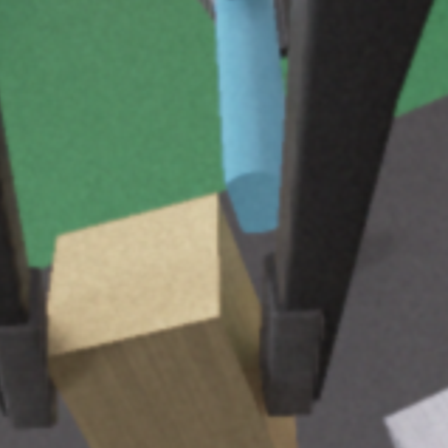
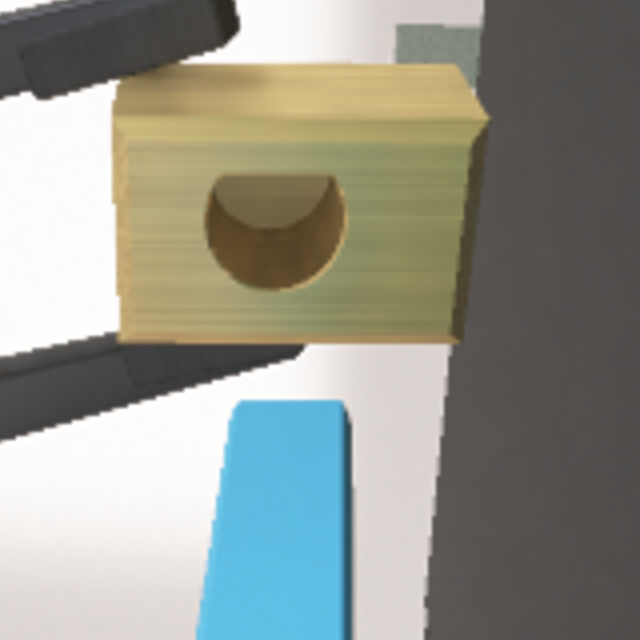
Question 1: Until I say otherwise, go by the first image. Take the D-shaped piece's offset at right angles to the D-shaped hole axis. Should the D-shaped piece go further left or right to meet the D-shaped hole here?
left

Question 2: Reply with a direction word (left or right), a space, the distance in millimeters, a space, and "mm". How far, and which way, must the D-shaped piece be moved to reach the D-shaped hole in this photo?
left 16 mm

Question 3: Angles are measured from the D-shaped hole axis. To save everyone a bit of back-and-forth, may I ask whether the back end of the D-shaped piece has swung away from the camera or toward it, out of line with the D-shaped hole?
Toward

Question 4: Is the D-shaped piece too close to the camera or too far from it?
Too close

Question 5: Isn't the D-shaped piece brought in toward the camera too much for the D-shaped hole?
Yes

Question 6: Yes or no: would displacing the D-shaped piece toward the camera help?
No
